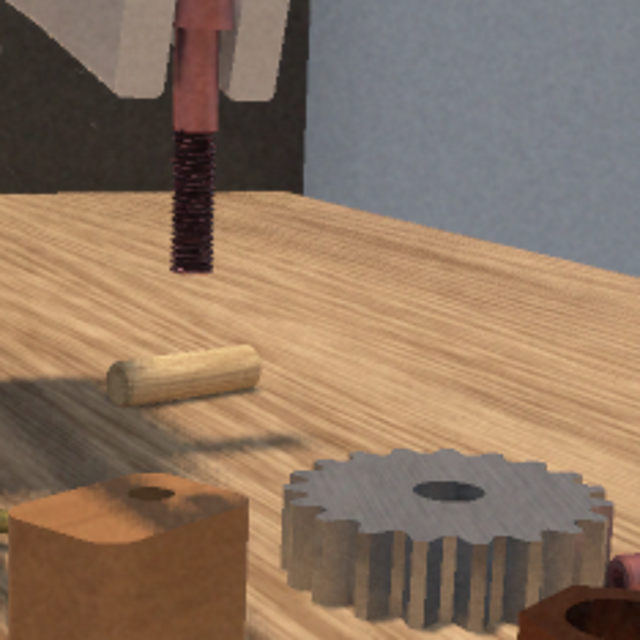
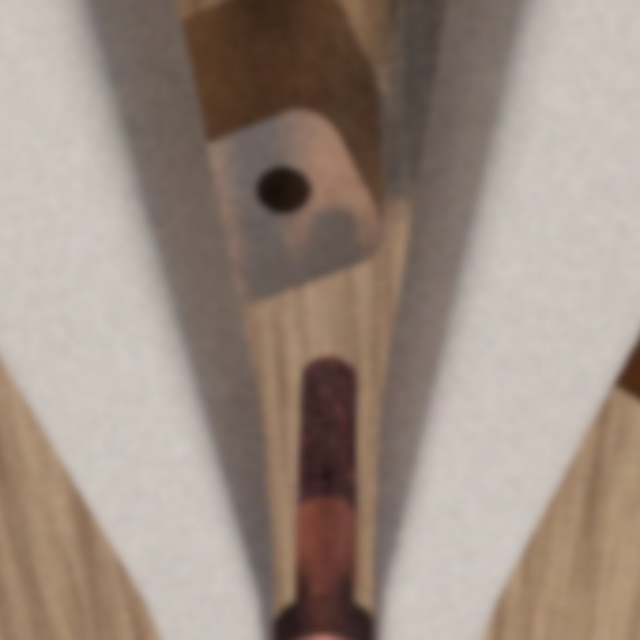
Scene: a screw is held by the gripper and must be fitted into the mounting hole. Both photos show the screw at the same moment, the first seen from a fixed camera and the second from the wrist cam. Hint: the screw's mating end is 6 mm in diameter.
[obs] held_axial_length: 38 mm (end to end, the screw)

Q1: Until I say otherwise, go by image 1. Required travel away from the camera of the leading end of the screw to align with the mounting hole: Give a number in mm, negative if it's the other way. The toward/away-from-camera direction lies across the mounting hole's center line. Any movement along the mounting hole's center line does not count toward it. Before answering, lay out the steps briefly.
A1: Image 1: tip at (191, 271), mounting hole at (150, 493)
Image 2: tip at (328, 376), mounting hole at (283, 190)
Let g be the gap along the axis, d the offset away from image 1's camera, and s the offset to the right in image 1
s ≈ 4.7 mm
In image 1 it looks 29.8 mm out along the axis: 0.96 g + 0.29 d = 29.8
In image 2 it looks 17.7 mm out along the axis: 0.58 g - 0.77 d + 0.27 s = 17.7
Solving: g = 30.5 mm, d = 1.7 mm
=> -1.7

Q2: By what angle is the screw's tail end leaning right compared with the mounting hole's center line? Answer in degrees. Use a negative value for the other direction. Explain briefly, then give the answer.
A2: Tip at (191, 271)
30 mm back along its center line: (197, 45)
If it were straight, that would be at (197, 45)
The difference has a component of 0.5 px left
At about 7.77 px/mm, that's 0.5 / 7.77 = 0.1 mm
Its tail end leans asin(0.1 / 30) = 0° that way
=> 0

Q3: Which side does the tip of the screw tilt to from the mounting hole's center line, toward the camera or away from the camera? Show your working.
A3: If it were straight, the screw would be seen about 81° from end-on
It's seen about 79° from end-on
Its tail end leans 81 - 79 = 2° toward the camera, so its tip points away from the camera
=> away
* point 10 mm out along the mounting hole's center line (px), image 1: (152, 422)
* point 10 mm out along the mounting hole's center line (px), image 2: (282, 247)
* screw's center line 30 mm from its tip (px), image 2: (324, 607)
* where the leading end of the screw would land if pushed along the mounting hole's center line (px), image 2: (328, 191)
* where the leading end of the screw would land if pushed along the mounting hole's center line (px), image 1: (185, 490)
